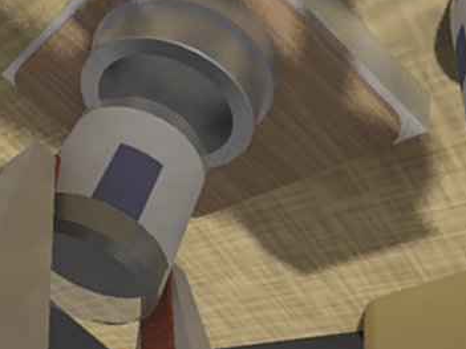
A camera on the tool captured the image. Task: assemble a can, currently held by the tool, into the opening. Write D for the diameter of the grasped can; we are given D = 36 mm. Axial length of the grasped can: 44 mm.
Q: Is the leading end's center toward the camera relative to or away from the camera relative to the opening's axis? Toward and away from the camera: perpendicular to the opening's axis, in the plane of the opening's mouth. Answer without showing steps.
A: Away
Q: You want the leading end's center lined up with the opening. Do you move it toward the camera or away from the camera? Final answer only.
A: Toward
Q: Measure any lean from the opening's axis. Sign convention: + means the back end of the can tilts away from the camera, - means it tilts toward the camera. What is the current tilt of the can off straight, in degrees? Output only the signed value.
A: -6
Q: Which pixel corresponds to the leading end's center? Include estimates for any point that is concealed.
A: (144, 145)
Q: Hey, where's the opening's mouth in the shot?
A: (163, 110)
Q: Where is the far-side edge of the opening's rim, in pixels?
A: (146, 148)
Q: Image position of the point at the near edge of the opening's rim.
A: (185, 64)
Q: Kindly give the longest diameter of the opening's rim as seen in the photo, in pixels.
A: 142 px
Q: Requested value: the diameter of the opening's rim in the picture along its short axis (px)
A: 92 px
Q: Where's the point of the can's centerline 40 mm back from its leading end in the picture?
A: (84, 264)
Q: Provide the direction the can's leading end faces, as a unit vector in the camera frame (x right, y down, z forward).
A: [0.33, -0.67, 0.67]
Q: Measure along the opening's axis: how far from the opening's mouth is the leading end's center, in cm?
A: 1.26 cm
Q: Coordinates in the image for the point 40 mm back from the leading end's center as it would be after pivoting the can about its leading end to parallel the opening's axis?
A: (83, 275)
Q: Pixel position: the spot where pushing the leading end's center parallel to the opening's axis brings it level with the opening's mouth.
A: (159, 111)
